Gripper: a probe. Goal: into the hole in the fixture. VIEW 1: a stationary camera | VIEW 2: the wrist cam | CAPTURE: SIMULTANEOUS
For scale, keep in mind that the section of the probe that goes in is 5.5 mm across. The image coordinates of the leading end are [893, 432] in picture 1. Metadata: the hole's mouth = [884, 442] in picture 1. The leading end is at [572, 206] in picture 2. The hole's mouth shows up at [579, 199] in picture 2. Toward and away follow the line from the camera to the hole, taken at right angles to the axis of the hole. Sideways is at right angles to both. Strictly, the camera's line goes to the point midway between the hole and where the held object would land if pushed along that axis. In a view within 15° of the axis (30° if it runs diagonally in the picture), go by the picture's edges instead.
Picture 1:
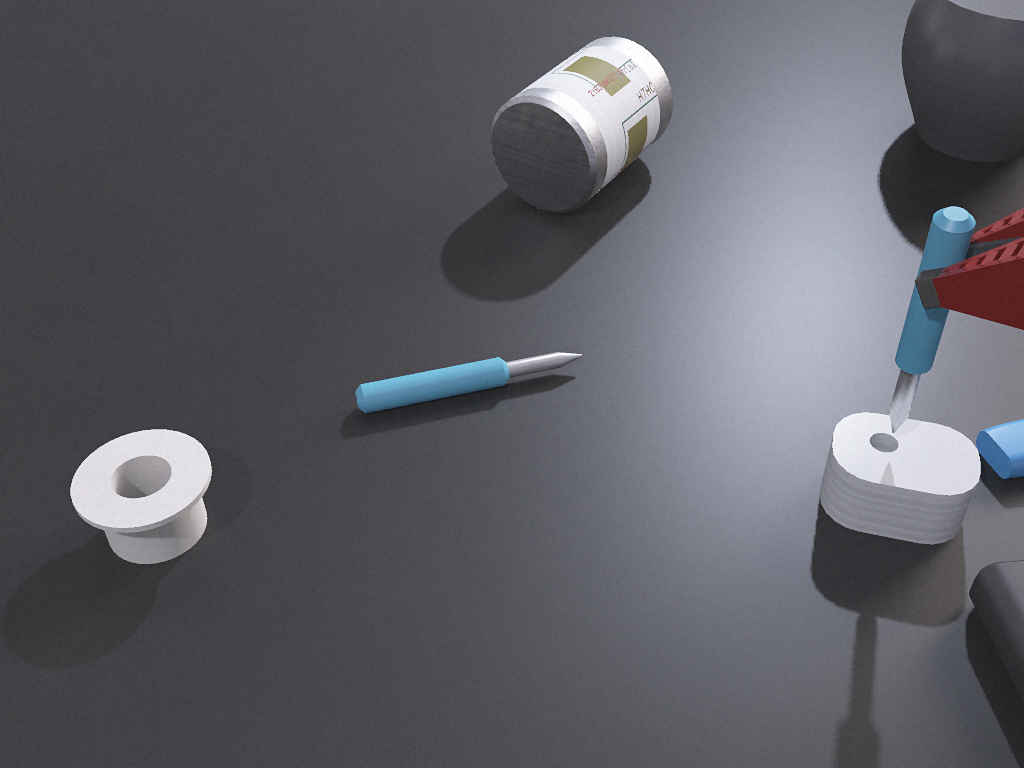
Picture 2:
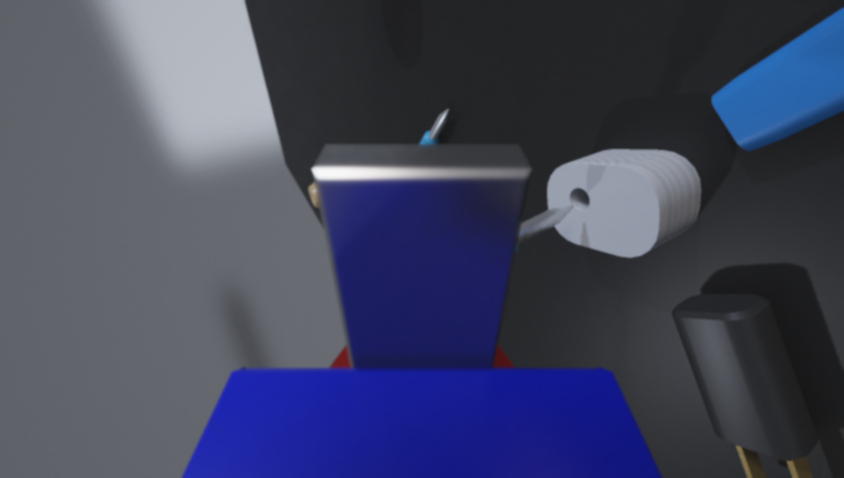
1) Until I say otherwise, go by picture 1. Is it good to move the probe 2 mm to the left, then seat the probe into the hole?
No. Swing the probe's back end 5° further from the camera, pivoting on its leading end. Then make that move, and slide it straight in.
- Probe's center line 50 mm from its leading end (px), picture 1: [930, 303]
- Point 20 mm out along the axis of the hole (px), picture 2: [537, 216]
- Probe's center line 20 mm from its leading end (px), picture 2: [528, 229]
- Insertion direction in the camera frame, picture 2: [0.86, -0.32, 0.39]
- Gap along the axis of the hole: 5 mm
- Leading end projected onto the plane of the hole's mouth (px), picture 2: [583, 202]
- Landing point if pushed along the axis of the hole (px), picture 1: [889, 445]
